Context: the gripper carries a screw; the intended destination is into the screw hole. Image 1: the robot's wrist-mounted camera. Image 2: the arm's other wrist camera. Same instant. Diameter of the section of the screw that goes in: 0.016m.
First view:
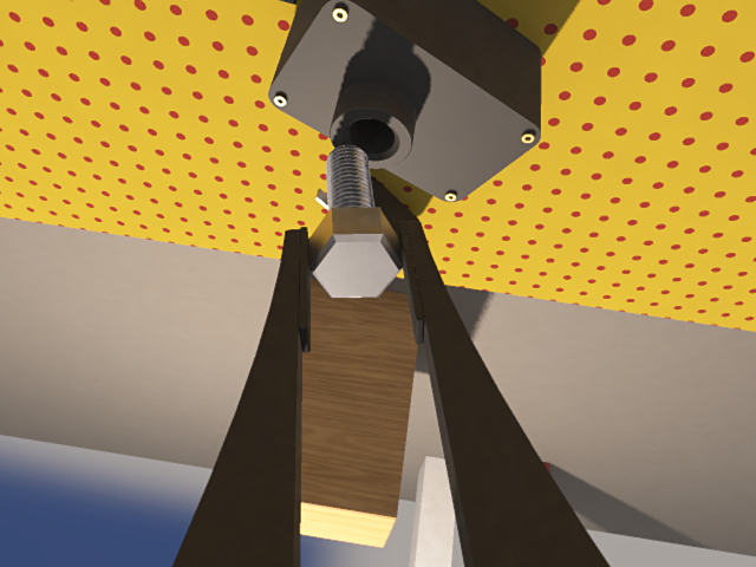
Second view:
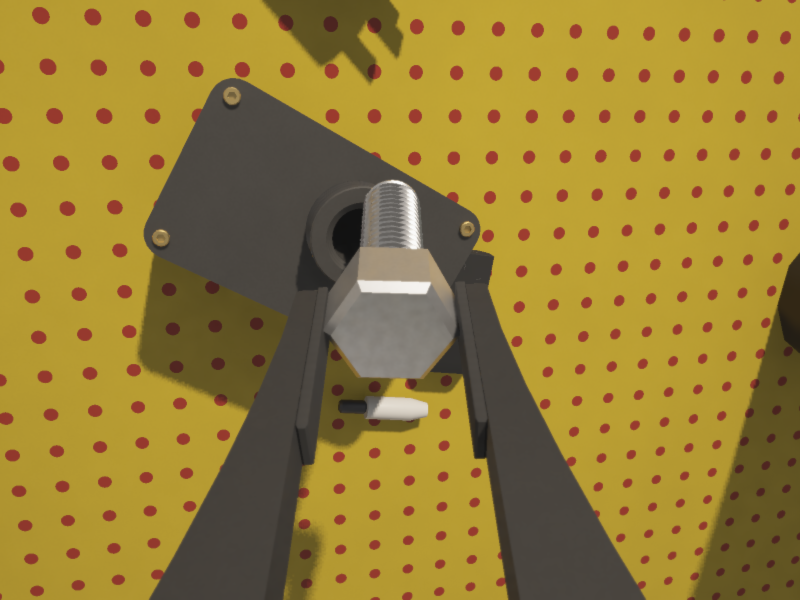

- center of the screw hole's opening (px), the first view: [370, 140]
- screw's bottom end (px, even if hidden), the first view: [347, 162]
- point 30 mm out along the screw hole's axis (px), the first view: [357, 205]
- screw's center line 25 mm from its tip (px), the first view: [350, 200]
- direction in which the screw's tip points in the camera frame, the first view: [-0.08, -0.67, 0.74]
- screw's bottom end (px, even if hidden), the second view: [391, 204]
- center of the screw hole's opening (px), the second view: [362, 239]
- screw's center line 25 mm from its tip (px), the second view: [391, 248]
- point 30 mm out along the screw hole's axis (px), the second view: [383, 264]
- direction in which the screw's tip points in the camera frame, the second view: [0.00, -0.56, 0.83]
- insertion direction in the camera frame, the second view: [-0.22, -0.29, 0.93]
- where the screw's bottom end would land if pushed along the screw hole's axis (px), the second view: [389, 203]
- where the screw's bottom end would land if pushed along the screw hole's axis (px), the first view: [348, 156]

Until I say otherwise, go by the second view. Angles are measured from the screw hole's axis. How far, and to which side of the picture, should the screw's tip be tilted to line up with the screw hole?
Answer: 12° to the left

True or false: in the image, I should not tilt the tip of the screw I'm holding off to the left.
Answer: False

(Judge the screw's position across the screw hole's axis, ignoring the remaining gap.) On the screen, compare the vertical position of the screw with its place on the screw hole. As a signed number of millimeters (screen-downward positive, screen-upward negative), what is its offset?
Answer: -10.1 mm

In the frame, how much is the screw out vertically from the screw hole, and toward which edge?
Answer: 10.1 mm, toward the top edge

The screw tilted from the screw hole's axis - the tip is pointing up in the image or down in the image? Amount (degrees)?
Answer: 17° up

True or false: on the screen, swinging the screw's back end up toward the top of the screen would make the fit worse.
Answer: False

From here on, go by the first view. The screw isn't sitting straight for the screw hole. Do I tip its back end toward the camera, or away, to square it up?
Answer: Away

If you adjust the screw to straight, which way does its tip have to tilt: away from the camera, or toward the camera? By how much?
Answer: Toward the camera, 18 degrees
